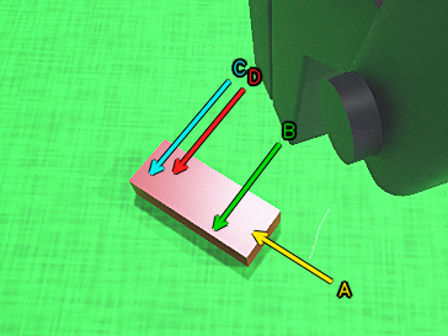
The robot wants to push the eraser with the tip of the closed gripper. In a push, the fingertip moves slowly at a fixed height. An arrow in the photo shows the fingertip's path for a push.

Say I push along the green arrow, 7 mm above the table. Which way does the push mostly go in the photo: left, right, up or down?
down

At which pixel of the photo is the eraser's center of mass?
(205, 201)

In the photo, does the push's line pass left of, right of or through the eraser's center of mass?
Right of it

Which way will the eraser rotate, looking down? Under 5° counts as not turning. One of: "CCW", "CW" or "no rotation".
CW
